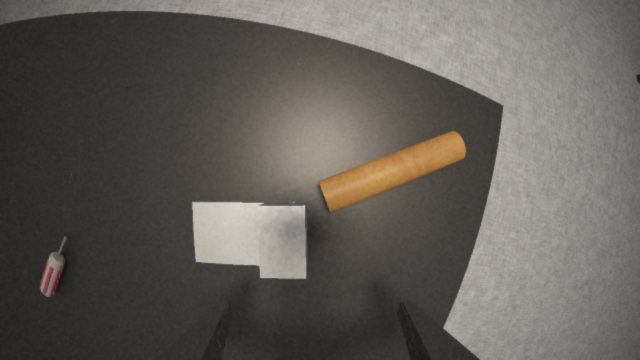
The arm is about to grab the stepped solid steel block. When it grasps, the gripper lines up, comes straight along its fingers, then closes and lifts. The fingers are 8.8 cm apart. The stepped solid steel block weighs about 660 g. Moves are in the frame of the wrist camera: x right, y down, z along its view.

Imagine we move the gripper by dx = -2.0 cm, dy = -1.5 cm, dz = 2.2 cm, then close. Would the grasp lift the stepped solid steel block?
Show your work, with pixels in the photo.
Open fingertips: (209, 268) and (357, 270)
Their height above the table: 4.8 cm
Way in: clear.
Between the pads: nothing. They close 0.7 cm short of it.
Answer: No
